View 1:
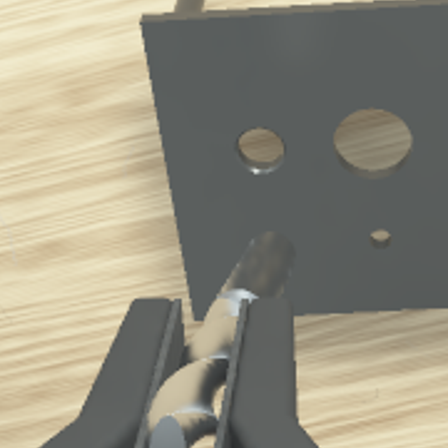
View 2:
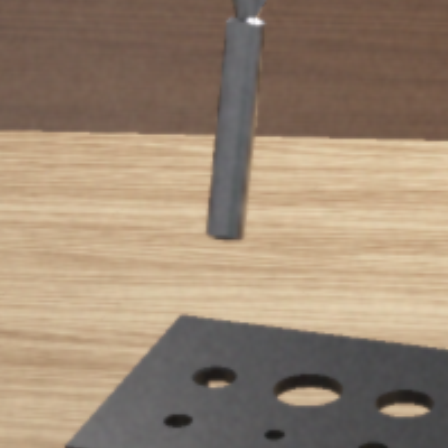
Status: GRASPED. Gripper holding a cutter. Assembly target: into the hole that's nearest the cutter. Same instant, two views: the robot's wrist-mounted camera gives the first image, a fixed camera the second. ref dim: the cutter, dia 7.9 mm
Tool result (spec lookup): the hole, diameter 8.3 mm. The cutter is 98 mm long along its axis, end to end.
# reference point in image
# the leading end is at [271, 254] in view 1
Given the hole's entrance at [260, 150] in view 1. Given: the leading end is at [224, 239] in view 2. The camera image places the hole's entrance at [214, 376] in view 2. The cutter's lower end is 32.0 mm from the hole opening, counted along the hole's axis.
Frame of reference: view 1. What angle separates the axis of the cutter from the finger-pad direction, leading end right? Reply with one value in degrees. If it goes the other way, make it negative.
1.1

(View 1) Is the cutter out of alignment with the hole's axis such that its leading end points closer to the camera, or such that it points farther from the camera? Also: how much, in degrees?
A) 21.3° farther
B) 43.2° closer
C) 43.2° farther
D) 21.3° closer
A

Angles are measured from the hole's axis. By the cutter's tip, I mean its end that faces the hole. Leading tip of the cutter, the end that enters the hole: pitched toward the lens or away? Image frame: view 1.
Away

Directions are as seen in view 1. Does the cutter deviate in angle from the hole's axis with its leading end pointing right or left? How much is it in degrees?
4.8° right

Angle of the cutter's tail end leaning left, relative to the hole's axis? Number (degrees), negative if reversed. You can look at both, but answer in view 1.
4.8

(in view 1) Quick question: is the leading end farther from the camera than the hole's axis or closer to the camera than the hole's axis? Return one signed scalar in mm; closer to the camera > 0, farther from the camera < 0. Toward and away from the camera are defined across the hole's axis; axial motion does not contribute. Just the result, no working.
-0.7

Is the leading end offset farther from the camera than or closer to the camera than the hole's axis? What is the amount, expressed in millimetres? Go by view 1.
0.7 mm farther
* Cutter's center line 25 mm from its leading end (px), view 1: [254, 288]
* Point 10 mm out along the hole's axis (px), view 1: [256, 178]
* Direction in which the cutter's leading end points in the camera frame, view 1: [0.02, -0.26, 0.97]
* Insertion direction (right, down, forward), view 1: [0.00, -0.60, 0.80]
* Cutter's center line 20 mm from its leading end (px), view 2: [234, 139]
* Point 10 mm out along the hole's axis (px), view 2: [212, 332]
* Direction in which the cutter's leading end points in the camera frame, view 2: [-0.10, 0.99, 0.05]
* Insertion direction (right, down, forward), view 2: [0.06, 0.92, 0.39]
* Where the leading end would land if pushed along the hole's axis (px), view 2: [230, 382]
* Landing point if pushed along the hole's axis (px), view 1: [284, 157]

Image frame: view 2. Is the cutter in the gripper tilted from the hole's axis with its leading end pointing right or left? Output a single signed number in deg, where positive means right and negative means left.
-8.1

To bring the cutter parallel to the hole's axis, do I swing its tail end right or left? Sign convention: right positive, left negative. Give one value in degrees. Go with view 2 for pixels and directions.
-8.1
